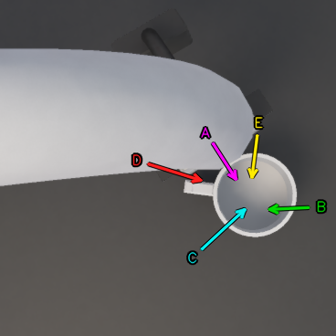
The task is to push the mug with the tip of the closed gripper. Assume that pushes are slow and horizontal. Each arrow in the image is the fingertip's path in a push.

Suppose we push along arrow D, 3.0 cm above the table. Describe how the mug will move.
It slides along with almost no turn.
